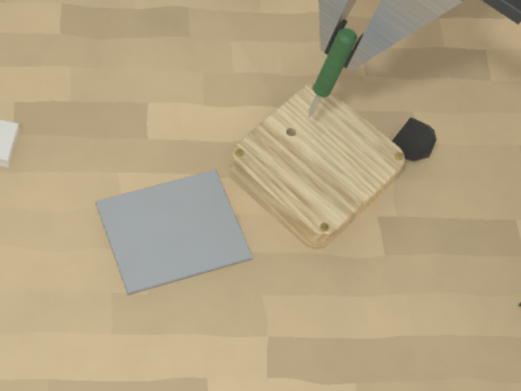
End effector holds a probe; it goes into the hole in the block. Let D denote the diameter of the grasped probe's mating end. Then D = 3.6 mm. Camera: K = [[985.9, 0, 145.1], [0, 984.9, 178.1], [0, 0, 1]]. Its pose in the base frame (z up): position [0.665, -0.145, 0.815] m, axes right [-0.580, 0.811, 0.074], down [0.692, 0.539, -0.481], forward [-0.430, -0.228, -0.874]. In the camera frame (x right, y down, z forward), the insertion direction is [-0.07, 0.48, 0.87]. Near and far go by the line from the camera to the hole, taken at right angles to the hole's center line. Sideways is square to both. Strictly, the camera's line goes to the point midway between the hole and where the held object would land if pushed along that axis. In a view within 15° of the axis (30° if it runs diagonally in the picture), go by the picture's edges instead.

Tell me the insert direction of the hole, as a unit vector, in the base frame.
[0.00, 0.00, -1.00]
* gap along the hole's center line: 25.4 mm

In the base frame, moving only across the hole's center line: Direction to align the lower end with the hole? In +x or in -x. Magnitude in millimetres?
2.7 mm -x

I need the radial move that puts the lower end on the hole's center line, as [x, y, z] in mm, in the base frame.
[-2.7, -6.9, 0.0]

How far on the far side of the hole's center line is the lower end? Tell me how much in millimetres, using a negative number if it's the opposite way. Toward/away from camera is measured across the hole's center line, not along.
-4.2

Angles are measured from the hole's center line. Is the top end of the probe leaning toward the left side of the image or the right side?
Right side

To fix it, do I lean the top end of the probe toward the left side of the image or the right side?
Left side
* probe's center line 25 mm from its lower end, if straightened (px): (319, 91)
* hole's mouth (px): (291, 131)

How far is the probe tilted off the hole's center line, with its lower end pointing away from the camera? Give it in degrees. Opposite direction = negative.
-2.5

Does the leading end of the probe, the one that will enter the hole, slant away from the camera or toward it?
toward
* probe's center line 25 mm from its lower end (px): (321, 90)

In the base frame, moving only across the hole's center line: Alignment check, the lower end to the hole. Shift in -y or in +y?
-y
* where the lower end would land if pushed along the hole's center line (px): (299, 141)
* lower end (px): (309, 117)

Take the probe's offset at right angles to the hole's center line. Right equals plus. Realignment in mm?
-6.1 mm

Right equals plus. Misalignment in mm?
6.1 mm
